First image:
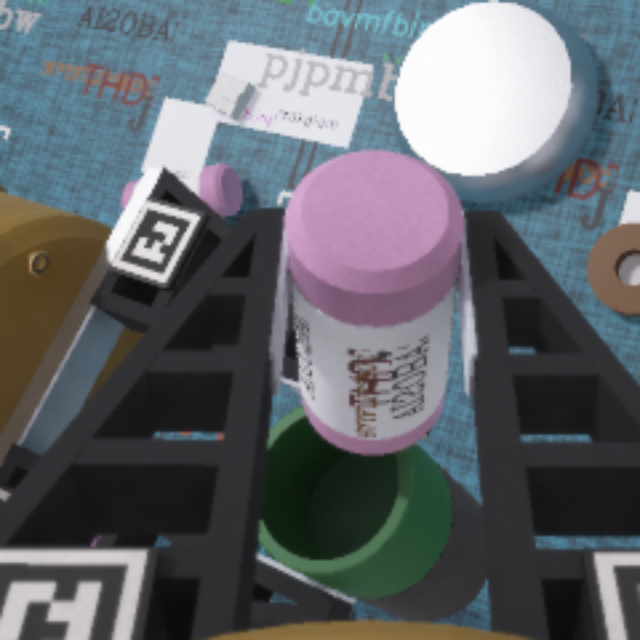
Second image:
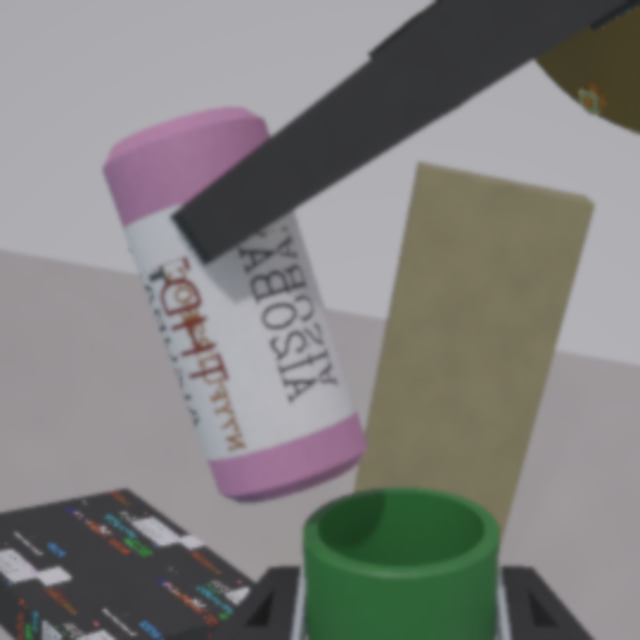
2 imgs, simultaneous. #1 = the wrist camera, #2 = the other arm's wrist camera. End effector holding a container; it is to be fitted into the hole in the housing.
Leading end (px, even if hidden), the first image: (373, 395)
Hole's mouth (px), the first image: (326, 483)
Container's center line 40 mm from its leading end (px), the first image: (374, 248)
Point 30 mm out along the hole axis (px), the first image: (251, 432)
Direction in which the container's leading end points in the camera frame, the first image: [-0.02, 0.59, 0.81]
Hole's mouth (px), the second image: (401, 526)
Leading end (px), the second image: (297, 481)
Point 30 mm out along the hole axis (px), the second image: (401, 317)
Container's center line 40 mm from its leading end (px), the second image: (201, 196)
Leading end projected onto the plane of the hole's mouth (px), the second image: (299, 516)
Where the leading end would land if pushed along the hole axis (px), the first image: (383, 405)
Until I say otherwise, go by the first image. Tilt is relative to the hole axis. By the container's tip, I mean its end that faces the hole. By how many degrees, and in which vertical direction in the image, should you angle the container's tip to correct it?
10° up
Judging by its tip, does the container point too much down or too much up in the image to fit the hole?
down
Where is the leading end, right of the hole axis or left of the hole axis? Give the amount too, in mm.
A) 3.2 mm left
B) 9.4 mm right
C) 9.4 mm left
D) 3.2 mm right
B
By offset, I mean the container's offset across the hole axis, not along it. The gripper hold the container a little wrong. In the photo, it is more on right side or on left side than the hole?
Right side
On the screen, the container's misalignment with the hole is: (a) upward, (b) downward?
(a) upward
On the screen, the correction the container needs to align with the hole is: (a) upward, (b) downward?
(b) downward
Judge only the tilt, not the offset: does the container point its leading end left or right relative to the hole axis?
Left
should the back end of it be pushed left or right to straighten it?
left
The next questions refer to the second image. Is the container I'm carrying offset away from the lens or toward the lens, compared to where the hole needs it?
It's offset away from the lens.
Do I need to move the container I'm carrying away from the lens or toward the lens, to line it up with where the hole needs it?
I need to move it toward the lens.
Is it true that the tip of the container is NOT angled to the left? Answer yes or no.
yes
